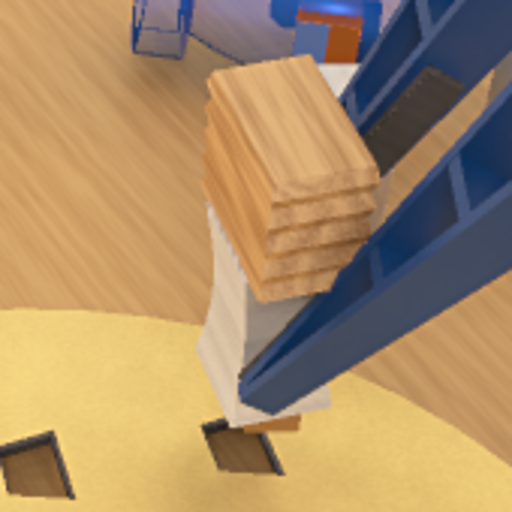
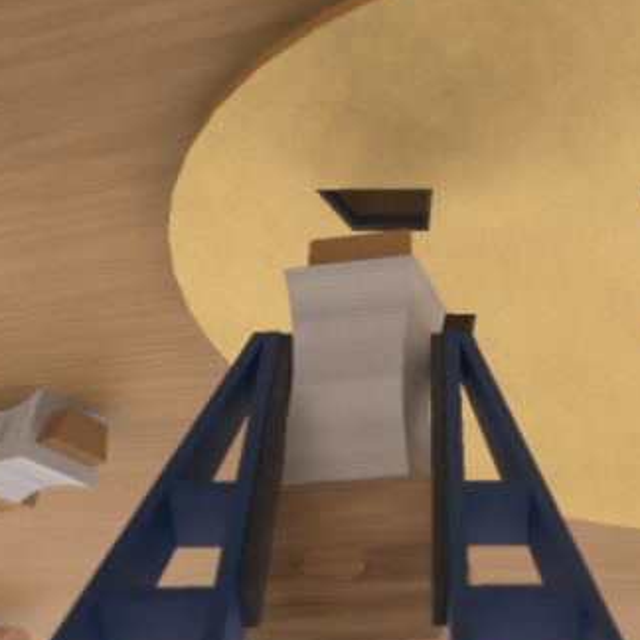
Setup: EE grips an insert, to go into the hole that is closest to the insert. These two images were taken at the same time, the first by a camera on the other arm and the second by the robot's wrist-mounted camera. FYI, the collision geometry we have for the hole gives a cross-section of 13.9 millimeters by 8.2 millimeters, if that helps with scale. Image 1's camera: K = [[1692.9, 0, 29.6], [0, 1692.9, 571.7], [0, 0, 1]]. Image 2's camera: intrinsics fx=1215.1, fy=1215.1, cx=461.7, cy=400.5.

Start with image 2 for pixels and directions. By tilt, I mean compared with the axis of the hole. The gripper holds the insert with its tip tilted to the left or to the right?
The tip is tilted to the left.

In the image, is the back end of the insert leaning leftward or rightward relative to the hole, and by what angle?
Rightward, 7°

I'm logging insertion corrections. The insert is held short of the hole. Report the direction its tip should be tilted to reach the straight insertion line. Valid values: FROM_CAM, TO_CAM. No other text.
FROM_CAM

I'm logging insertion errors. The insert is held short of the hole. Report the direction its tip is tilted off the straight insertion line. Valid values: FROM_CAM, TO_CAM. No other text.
TO_CAM

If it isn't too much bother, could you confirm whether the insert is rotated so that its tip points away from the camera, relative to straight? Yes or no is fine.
No

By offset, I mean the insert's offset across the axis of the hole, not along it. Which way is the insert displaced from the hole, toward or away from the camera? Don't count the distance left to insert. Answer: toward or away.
toward

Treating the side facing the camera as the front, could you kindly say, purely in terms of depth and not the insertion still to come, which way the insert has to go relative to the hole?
Toward the back

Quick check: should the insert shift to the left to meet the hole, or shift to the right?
It should shift to the right.

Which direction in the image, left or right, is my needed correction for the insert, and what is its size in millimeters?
Right, 0.7 mm

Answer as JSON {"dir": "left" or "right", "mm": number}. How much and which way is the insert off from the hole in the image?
{"dir": "left", "mm": 0.7}
